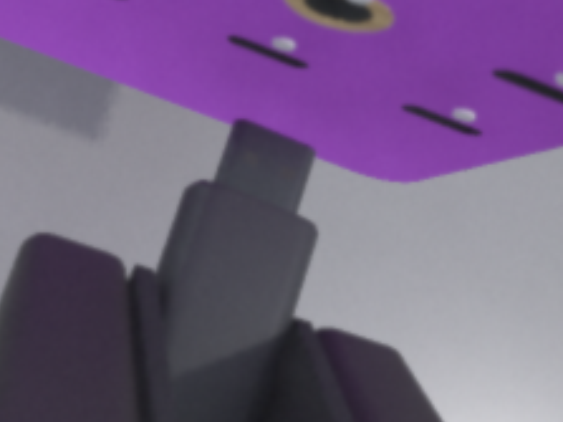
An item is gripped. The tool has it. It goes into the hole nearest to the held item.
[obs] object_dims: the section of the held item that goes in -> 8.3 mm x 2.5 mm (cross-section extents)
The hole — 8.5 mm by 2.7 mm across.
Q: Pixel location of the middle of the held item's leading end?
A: (275, 134)

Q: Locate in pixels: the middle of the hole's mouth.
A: (267, 52)

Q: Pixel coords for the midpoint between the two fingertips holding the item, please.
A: (190, 365)

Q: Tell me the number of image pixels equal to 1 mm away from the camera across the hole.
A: 3.4

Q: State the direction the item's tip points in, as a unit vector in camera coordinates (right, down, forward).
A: [0.35, -0.90, 0.27]

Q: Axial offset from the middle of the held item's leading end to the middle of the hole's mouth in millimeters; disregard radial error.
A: 8.2 mm

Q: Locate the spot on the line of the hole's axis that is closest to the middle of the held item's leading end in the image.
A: (244, 130)

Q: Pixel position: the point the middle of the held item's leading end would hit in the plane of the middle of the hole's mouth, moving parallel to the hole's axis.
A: (298, 54)

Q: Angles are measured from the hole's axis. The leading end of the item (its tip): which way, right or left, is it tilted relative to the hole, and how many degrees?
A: Right, 2°

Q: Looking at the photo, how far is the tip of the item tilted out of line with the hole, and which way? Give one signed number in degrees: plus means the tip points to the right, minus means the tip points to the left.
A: 2°

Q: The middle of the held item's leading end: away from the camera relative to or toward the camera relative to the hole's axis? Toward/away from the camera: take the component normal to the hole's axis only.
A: toward

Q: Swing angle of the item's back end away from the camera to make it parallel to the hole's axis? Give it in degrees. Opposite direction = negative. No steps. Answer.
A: 1

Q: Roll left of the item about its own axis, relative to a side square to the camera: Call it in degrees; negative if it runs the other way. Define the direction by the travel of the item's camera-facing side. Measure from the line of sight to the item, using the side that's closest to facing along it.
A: -16
